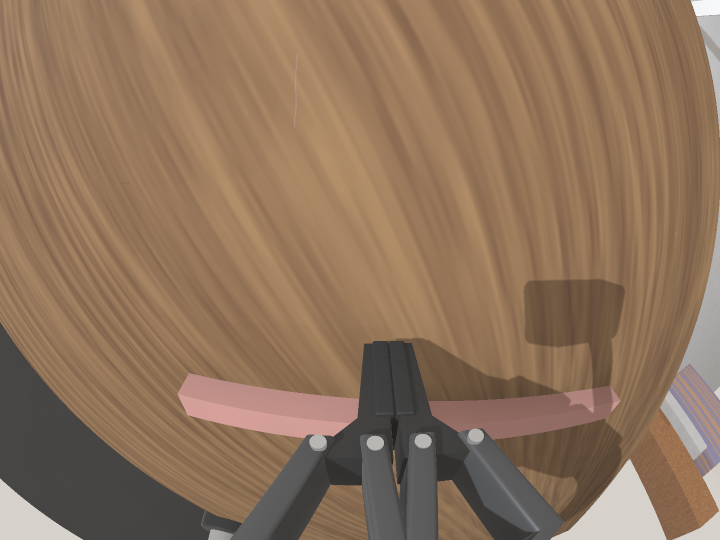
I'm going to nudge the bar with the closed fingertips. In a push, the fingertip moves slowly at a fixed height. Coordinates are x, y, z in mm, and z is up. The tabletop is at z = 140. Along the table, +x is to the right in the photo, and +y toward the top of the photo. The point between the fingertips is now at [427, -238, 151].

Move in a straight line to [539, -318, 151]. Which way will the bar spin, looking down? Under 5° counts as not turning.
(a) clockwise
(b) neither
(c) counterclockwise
a

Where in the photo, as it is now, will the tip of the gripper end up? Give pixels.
[545, 433]

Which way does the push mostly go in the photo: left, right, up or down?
right

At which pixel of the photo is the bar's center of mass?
[438, 422]

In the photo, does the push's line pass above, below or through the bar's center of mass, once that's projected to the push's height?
Above it

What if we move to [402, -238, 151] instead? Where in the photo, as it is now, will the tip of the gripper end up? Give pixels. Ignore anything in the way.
[322, 362]

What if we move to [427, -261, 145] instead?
[383, 388]

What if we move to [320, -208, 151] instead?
[132, 292]

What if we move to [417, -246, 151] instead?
[362, 375]

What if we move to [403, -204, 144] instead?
[321, 280]
